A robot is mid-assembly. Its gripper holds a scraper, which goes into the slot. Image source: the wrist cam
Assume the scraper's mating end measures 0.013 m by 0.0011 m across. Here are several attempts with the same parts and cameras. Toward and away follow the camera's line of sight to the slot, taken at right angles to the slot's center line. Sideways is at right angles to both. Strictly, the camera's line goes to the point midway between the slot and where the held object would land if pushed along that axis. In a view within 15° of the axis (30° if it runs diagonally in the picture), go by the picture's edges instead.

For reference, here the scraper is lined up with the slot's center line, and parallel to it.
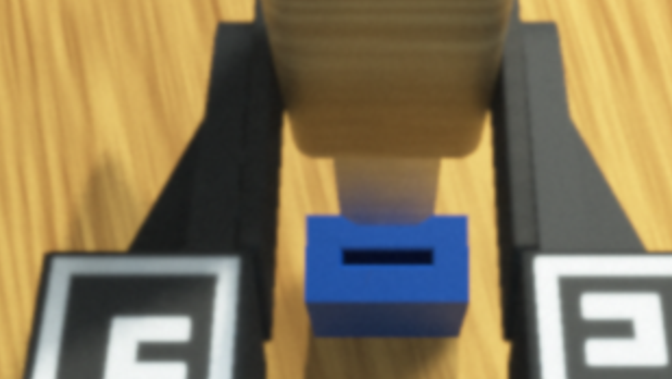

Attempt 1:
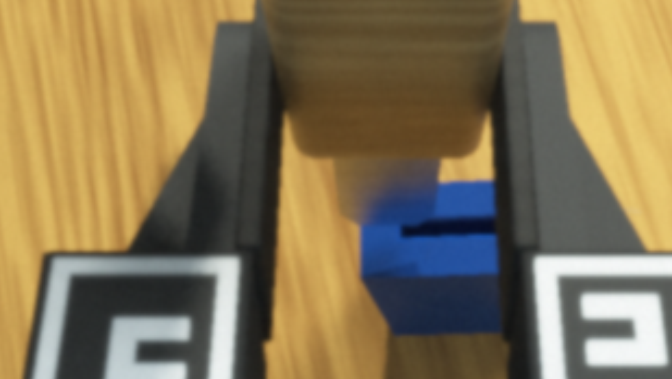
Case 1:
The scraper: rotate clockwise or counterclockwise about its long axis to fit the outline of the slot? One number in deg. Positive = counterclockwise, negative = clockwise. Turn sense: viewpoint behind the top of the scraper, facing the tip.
0
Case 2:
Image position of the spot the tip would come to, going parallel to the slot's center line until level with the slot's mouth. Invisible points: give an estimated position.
(390, 231)
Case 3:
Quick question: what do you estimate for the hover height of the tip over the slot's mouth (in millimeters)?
4

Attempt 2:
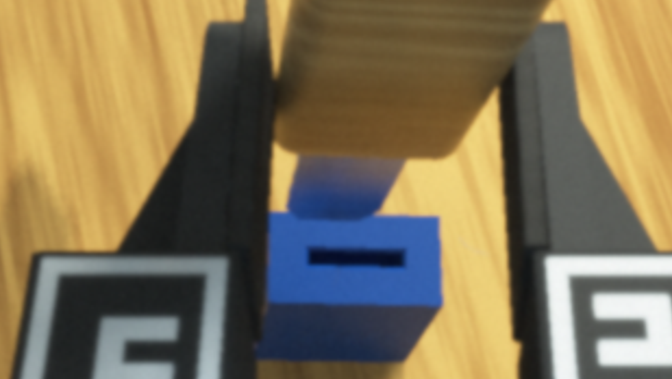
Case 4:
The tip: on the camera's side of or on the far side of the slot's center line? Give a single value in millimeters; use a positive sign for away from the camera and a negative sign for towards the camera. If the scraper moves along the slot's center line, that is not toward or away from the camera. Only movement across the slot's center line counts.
0
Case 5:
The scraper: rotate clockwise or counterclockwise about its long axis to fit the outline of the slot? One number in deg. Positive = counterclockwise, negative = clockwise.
1
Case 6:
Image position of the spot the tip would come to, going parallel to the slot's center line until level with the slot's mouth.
(319, 243)
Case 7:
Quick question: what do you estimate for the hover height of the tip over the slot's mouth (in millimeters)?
11

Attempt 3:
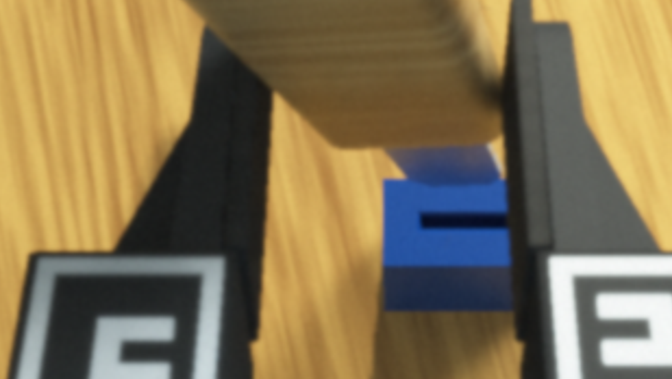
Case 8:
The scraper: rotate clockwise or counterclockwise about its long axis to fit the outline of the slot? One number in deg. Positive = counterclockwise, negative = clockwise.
0
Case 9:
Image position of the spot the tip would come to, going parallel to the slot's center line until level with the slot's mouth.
(454, 220)
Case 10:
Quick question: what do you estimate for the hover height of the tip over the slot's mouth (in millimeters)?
20

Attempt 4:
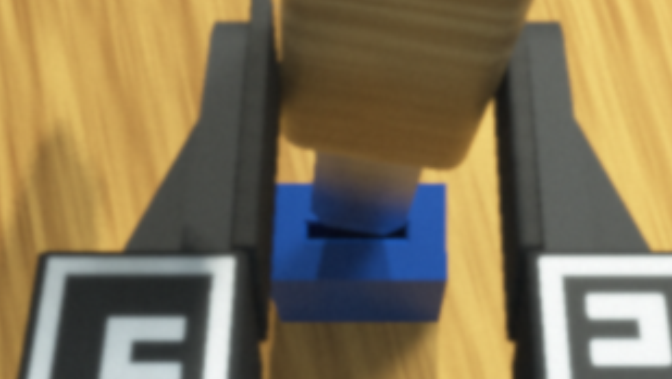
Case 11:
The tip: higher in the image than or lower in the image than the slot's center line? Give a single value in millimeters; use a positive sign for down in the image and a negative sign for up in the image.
0
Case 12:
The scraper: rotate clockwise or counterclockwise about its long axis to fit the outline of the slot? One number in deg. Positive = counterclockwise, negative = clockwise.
8
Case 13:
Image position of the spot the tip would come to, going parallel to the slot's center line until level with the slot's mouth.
(355, 229)
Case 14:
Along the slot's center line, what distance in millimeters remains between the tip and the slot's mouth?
Hard to tell from nearly end-on: probably 0 to 11 mm. A side view would settle it.

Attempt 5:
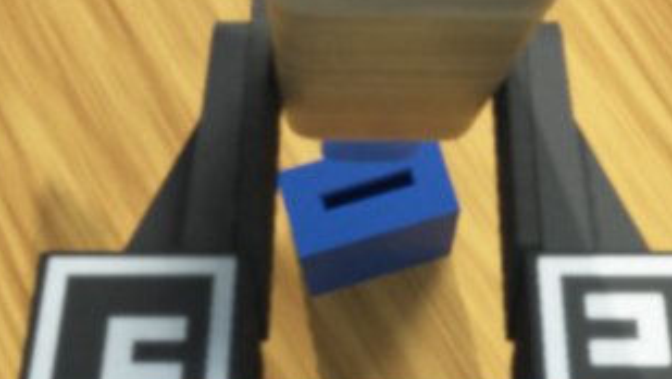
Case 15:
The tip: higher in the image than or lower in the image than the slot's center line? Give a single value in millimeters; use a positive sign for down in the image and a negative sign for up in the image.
0
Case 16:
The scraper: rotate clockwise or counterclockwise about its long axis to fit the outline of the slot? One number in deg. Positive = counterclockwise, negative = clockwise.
17
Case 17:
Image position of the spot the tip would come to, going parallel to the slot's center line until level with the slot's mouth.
(367, 187)
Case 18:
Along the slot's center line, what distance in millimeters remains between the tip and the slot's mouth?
Hard to tell from nearly end-on: probably 4 to 27 mm. A side view would settle it.

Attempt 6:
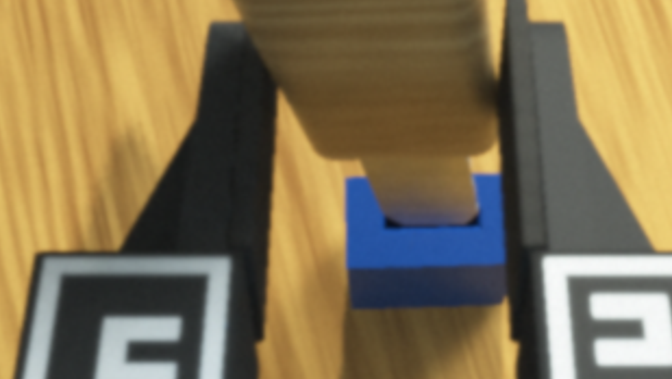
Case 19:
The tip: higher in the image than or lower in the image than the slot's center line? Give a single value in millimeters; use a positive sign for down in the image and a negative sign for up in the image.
3
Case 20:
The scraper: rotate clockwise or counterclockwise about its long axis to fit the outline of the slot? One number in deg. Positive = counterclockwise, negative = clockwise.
2
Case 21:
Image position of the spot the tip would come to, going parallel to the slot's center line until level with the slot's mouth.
(432, 241)
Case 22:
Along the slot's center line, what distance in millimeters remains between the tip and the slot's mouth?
Hard to tell from nearly end-on: probably 0 to 22 mm. A side view would settle it.

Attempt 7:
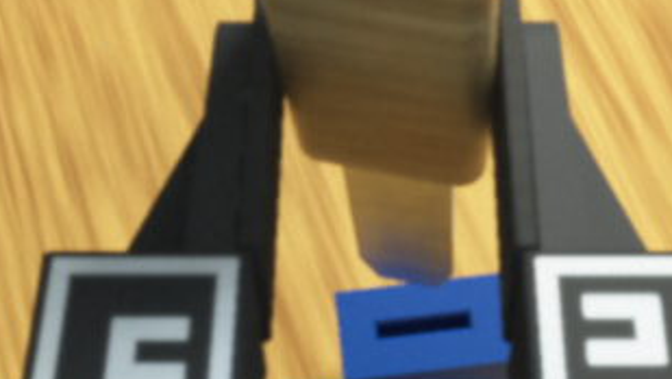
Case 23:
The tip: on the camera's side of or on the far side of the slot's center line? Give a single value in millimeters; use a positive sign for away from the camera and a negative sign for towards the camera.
0
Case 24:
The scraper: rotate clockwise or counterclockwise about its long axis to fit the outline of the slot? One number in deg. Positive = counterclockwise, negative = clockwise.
19
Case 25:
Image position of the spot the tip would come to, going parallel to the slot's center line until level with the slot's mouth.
(409, 326)
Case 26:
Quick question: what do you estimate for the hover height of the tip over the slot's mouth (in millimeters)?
20
